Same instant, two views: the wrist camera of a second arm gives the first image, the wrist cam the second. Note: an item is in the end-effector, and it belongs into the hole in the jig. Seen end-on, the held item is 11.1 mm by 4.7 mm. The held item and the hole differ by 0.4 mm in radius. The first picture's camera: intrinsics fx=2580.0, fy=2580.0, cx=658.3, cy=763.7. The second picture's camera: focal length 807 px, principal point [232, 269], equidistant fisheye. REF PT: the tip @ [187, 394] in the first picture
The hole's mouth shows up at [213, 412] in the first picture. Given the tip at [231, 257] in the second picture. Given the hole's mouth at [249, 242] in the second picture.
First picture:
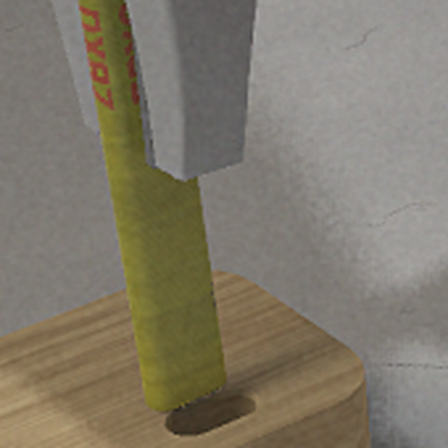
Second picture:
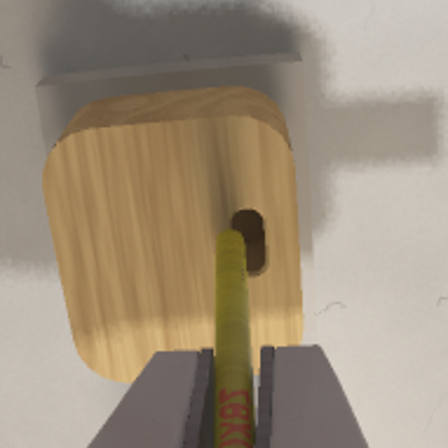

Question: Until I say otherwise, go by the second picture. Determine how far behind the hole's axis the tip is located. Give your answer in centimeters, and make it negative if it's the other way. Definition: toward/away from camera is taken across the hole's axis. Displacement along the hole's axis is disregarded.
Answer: 0.18
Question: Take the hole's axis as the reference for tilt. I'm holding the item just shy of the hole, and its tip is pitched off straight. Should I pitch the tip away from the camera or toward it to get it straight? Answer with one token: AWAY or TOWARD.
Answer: AWAY
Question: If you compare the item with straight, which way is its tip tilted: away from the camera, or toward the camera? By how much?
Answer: Toward the camera, 2 degrees
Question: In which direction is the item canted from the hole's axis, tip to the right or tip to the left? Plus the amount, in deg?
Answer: 1° left
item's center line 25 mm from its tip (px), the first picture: [159, 217]
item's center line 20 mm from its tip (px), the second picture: [233, 325]
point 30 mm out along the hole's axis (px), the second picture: [252, 342]
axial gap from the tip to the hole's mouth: 0.17 cm
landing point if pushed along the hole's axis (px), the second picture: [231, 252]
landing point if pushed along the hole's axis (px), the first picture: [188, 406]
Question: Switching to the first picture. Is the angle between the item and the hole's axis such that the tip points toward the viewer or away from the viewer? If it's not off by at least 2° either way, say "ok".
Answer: ok
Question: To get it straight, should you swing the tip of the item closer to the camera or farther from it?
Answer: closer
